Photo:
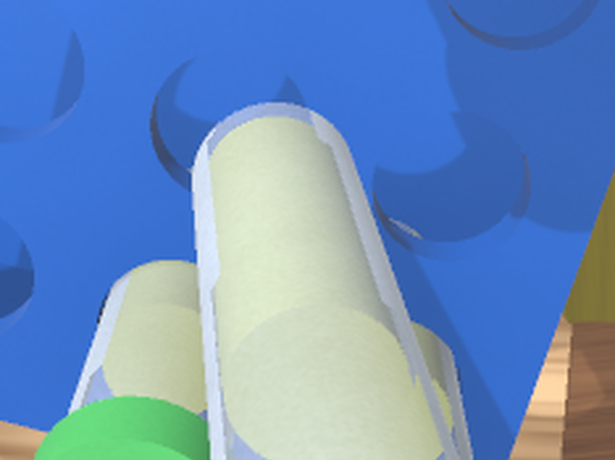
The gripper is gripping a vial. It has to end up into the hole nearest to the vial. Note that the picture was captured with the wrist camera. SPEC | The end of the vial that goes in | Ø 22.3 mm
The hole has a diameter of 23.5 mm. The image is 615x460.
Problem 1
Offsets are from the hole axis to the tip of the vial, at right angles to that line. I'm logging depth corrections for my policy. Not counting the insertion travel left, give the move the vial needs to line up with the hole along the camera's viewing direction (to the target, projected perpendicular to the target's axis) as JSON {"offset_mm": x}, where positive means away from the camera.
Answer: {"offset_mm": -1.2}
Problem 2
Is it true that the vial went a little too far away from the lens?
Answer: Yes
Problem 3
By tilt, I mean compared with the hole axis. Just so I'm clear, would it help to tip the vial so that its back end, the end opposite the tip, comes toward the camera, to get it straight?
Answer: Yes
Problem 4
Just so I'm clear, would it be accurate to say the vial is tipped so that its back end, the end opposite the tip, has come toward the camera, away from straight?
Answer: No
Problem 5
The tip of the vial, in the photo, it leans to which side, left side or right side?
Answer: left
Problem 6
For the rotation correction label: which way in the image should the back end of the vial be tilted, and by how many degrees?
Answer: Left, 7°
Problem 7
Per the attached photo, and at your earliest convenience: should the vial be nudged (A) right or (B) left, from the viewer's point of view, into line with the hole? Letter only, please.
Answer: B
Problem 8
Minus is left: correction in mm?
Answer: -7.1 mm
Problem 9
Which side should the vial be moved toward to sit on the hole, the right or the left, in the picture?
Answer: left
